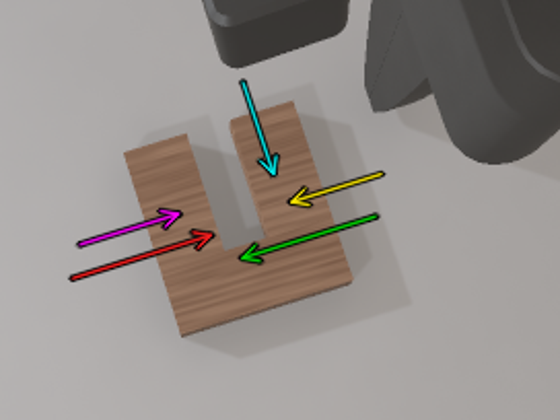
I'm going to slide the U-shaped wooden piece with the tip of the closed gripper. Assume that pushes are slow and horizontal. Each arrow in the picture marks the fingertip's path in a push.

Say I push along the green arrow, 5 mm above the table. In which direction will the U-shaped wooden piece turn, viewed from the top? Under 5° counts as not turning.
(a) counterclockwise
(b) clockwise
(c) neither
b
